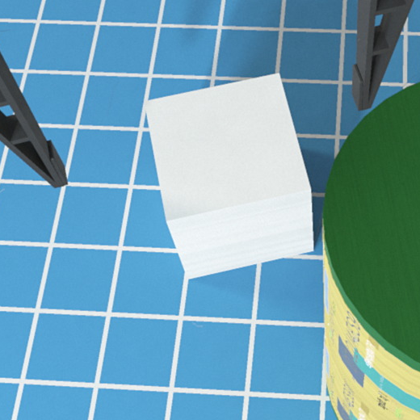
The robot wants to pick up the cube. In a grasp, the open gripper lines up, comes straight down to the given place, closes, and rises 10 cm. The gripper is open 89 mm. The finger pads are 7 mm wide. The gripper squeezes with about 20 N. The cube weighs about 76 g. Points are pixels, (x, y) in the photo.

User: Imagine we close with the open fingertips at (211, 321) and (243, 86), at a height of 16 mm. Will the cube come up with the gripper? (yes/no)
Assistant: yes
